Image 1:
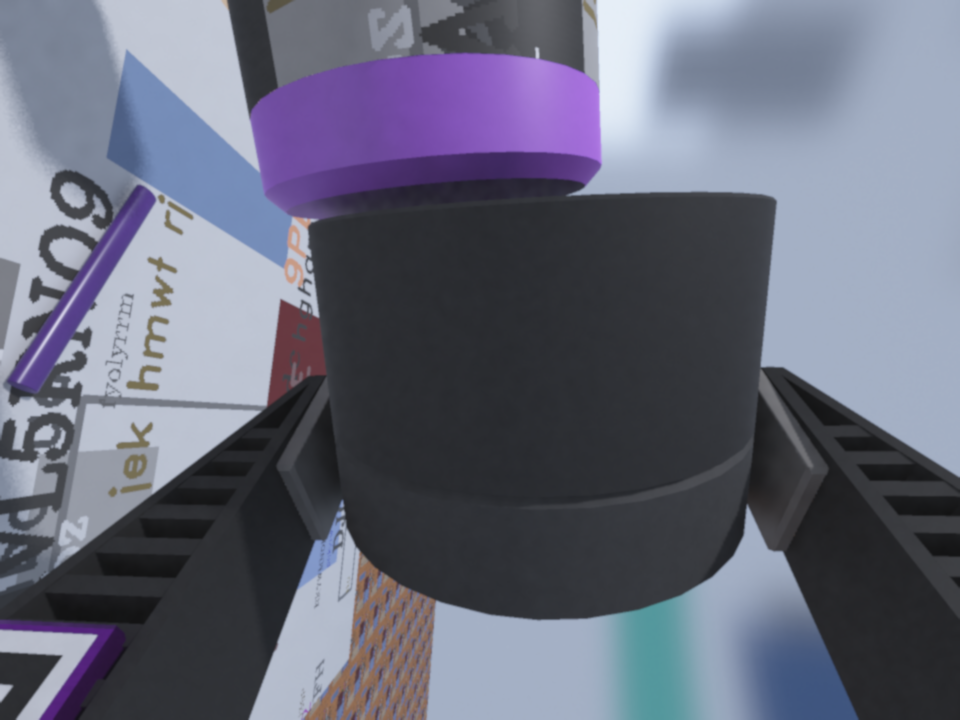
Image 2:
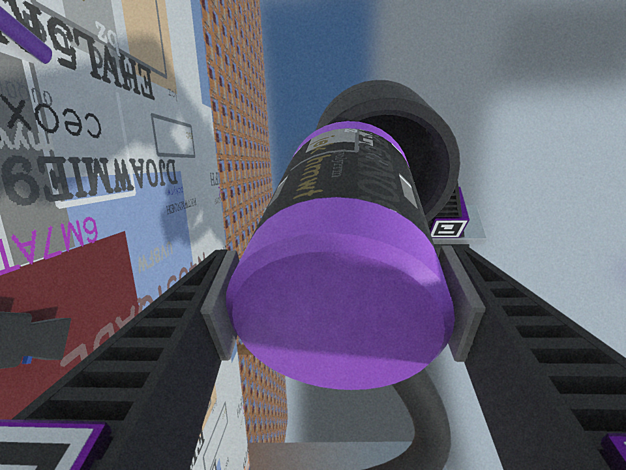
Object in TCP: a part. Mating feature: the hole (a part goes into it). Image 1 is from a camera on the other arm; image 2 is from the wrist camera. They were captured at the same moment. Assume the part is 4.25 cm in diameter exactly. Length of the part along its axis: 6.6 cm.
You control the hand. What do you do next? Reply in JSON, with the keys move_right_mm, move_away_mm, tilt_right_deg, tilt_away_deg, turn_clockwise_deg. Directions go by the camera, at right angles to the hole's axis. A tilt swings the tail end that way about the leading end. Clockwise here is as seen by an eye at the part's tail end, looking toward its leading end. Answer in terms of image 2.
{"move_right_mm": 11.7, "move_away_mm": 2.6, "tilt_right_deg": 3, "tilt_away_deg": 0, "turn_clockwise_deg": 0}
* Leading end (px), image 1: (438, 203)
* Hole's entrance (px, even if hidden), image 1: (529, 218)
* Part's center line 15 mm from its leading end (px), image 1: (425, 79)
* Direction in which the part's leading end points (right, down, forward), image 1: [0.09, 0.97, 0.23]
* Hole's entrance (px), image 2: (380, 178)
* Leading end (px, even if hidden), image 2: (347, 180)
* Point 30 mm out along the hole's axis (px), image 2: (390, 222)
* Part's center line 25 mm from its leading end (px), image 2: (344, 216)
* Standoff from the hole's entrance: 3 mm
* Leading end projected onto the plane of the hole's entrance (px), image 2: (347, 177)
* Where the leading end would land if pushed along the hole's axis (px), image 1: (440, 223)
